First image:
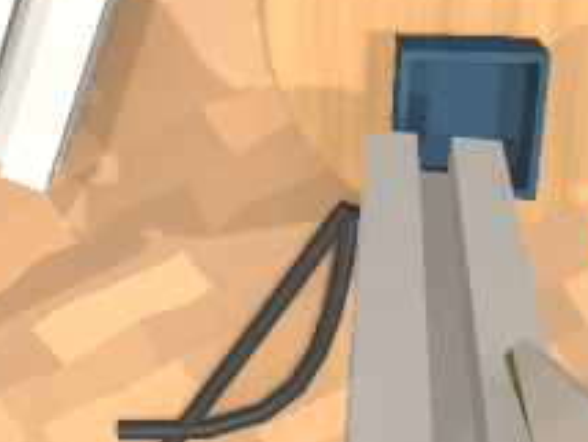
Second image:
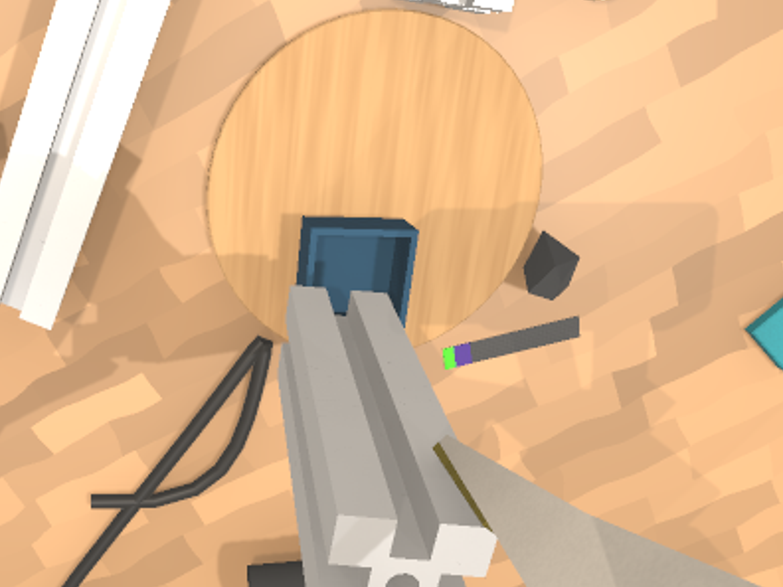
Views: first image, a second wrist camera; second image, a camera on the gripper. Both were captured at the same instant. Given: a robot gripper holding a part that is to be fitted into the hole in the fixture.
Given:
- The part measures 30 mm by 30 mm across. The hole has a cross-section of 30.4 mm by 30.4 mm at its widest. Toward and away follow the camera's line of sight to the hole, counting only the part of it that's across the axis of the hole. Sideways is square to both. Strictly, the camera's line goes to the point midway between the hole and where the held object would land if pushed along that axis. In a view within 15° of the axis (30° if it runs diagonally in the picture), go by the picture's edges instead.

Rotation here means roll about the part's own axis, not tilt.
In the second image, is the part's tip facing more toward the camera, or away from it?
Away
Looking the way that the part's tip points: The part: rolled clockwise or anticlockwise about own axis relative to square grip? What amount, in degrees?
Anticlockwise, 31°
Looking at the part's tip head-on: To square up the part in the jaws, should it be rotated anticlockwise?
Yes
